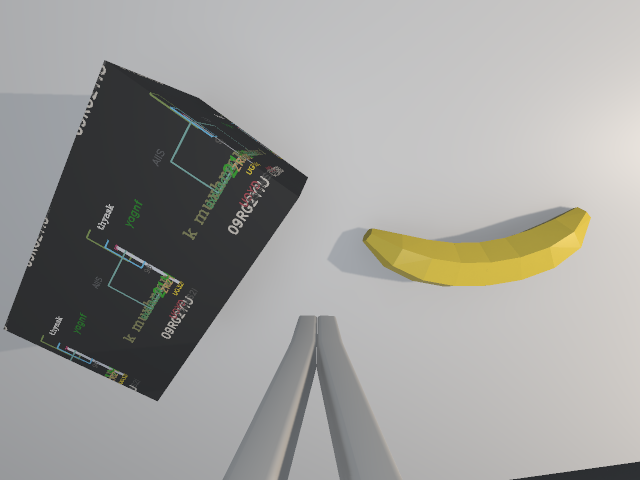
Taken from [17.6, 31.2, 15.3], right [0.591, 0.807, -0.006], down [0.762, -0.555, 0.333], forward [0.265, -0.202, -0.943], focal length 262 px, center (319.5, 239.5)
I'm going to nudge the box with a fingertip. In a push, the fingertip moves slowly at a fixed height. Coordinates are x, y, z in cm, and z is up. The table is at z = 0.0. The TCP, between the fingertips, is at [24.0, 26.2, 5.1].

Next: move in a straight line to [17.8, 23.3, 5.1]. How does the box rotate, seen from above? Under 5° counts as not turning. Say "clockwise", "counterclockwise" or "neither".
neither

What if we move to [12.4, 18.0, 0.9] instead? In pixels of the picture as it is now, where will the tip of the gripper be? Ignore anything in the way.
[79, 214]

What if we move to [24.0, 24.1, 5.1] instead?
[281, 351]

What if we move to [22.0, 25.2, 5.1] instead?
[273, 310]

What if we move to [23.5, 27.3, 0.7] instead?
[327, 268]

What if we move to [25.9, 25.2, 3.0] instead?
[322, 336]

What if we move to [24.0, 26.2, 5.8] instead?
[316, 340]

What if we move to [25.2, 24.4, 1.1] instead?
[305, 315]

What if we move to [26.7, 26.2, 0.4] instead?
[342, 310]
